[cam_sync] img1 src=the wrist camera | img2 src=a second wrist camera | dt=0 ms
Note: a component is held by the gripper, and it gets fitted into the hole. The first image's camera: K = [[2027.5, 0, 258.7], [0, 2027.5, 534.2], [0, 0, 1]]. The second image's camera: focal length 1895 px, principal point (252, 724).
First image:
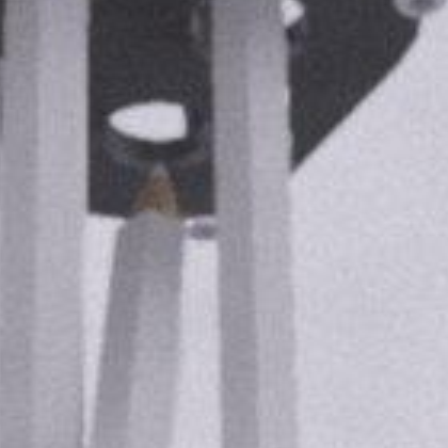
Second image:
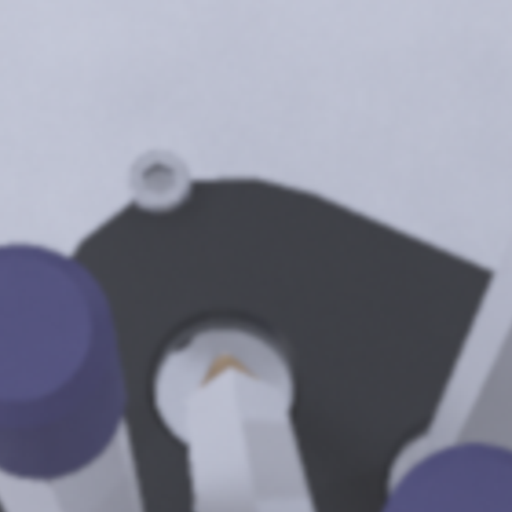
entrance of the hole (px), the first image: (158, 138)
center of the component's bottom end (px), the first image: (159, 166)
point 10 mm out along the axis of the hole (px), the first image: (159, 212)
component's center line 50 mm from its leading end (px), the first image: (139, 388)
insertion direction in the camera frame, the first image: [-0.02, -0.93, 0.37]
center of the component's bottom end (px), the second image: (222, 354)
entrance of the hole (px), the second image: (223, 383)
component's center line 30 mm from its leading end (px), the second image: (242, 462)
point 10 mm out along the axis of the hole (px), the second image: (223, 350)
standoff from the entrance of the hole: 2.6 mm
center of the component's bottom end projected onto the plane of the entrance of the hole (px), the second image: (222, 362)
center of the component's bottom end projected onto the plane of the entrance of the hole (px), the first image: (159, 147)
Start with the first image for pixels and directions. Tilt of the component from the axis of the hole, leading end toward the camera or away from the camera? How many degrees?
away, 33°
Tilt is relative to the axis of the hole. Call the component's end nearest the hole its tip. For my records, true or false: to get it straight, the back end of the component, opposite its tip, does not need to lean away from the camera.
False
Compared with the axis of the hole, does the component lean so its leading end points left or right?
right
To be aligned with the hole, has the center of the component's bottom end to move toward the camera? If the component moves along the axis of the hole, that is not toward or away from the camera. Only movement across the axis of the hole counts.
yes
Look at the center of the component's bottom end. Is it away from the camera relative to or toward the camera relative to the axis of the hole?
away
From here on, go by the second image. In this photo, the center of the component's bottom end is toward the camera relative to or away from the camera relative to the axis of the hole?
away
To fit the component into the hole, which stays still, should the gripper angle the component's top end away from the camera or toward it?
Angle the top end 33 degrees away from the camera.
